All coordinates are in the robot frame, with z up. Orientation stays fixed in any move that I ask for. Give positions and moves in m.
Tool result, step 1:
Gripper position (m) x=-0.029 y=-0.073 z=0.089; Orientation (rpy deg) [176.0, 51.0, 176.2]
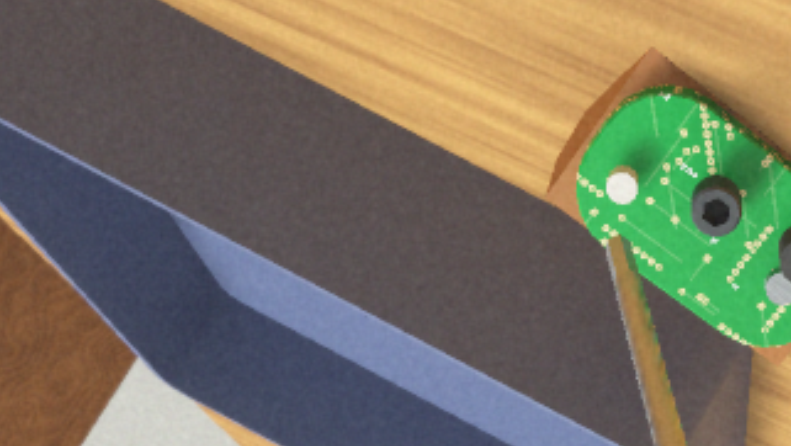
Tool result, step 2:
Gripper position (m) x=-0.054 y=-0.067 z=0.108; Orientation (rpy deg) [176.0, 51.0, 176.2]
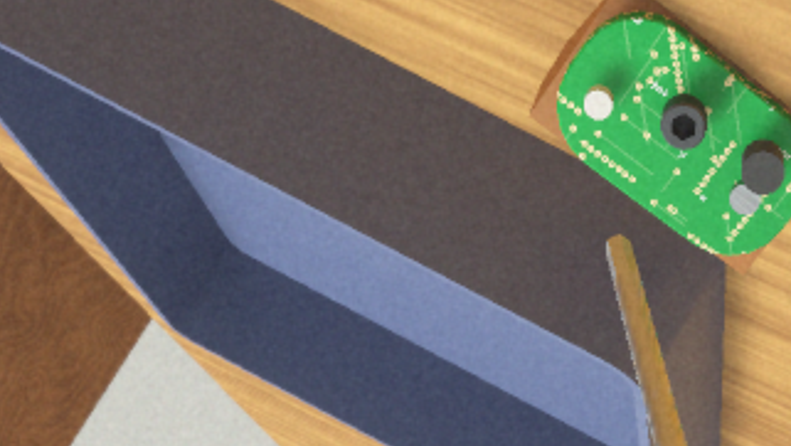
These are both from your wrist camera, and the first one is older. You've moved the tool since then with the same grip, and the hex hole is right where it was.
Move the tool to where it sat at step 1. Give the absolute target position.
x=-0.029 y=-0.073 z=0.089
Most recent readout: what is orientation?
[176.0, 51.0, 176.2]
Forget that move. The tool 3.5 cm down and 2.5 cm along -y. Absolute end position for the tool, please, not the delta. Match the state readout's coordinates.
x=-0.054 y=-0.092 z=0.073
